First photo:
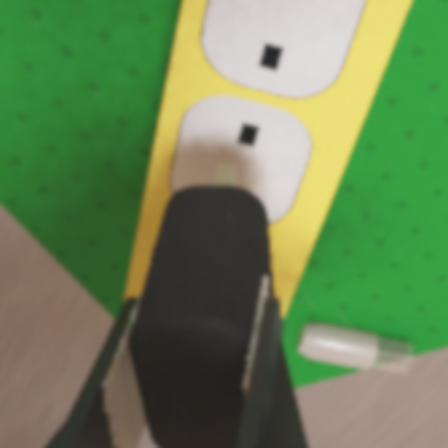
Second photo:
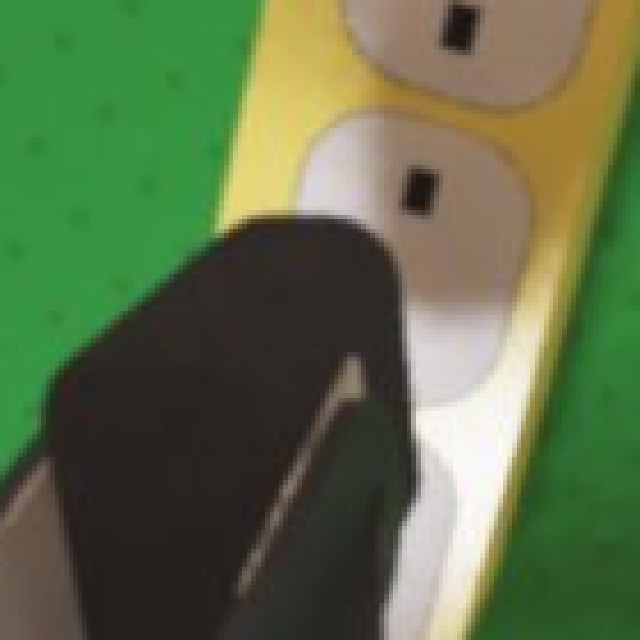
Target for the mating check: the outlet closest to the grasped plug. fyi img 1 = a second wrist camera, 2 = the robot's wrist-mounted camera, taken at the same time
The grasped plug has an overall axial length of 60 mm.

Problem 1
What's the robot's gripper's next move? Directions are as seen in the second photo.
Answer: Tilt the grasped plug's back end 5 deg toward the top of the picture, pivoting on its tip. Roll it 18 deg clockwise, as seen from its back end. Move the grasped plug 0.5 mm right and 3.3 mm toward the top of the picture. Then guide it straight in.
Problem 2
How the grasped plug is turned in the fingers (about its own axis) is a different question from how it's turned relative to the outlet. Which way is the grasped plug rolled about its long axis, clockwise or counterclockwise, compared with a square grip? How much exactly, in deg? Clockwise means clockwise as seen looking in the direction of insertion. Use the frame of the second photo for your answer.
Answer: 0 deg
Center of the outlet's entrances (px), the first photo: x=239, y=166
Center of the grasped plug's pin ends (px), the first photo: x=231, y=211
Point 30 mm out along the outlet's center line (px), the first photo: x=226, y=245
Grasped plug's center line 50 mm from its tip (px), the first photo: x=204, y=363
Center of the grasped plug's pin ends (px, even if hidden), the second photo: x=360, y=325
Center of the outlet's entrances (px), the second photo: x=402, y=263
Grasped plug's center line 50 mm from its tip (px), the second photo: x=219, y=508
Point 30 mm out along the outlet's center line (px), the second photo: x=343, y=320
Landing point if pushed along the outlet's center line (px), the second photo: x=400, y=284
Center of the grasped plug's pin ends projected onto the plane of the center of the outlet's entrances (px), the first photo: x=240, y=156
